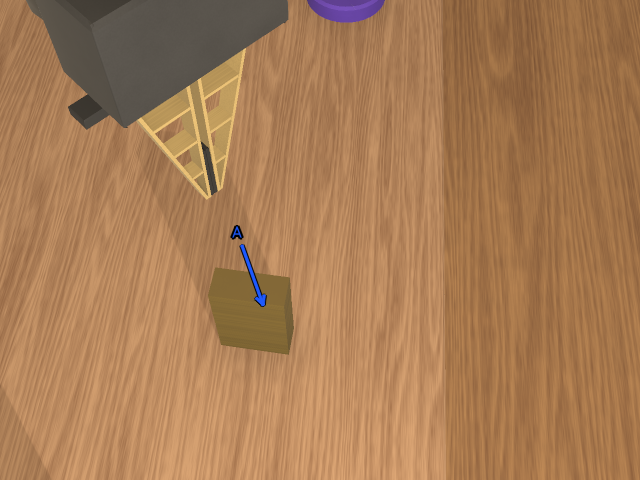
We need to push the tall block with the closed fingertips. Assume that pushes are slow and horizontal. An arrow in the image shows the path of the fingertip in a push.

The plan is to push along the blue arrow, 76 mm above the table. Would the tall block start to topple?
Yes
